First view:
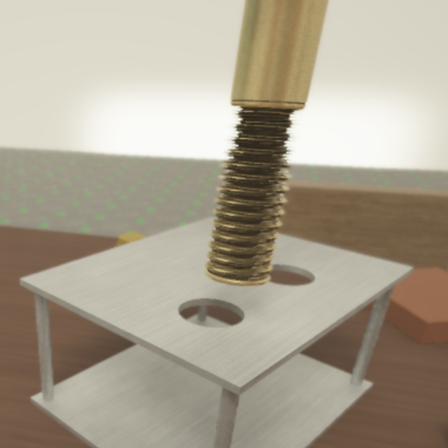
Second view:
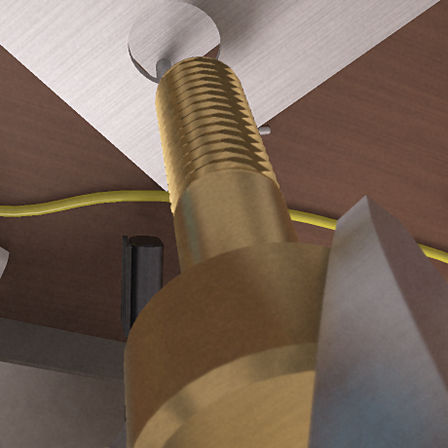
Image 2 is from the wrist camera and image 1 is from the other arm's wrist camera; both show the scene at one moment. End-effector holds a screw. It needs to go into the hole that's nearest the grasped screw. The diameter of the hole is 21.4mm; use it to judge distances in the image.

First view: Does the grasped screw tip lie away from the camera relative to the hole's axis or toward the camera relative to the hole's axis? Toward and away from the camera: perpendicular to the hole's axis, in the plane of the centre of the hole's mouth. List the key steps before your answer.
The first view: tip at x=236, y=276, hole at x=210, y=312
The second view: tip at x=199, y=96, hole at x=174, y=45
Let g be the gap along the axis, d the offset away from the first view's camera, and s the offset to the right in the first view
s ≈ 6.1 mm
In the first view it looks 11.4 mm out along the axis: 0.9 g + 0.44 d - 0.01 s = 11.4
In the second view it looks 11.1 mm out along the axis: 0.45 g - 0.83 d + 0.32 s = 11.1
Solving: g = 14.3 mm, d = -3.3 mm
Answer: Toward
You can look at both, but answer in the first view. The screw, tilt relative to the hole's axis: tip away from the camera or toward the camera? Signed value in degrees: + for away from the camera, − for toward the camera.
-5
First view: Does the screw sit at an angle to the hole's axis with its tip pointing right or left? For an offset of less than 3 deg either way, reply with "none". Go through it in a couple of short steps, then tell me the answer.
Tip at x=236, y=276
50 mm back along its center line: x=269, y=90
If it were straight, that would be at x=264, y=91
The difference has a component of 5.5 px right
At about 4.09 px/mm, that's 5.5 / 4.09 = 1.3 mm
Its back end leans asin(1.3 / 50) = 1° that way, so its tip points left
Answer: none
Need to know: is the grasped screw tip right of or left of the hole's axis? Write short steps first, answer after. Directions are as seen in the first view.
Tip at x=236, y=276, hole at x=210, y=312
Gap along the axis ≈ 14.3 mm
Pushed straight in, it lands at x=229, y=318
Its miss has a component of 19.4 px right
Scale that way ≈ 3.18 px/mm
Offset = 19.4 / 3.18 = 6.1 mm
Answer: Right
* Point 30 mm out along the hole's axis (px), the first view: x=222, y=221
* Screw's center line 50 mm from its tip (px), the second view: x=232, y=227
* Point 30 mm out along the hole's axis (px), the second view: x=179, y=115
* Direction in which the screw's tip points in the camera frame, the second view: [-0.18, -0.59, 0.79]
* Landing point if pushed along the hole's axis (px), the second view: x=195, y=65
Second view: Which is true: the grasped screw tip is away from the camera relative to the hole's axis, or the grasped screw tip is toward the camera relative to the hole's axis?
Away
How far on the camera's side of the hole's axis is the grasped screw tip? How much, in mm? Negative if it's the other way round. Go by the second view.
-5.3
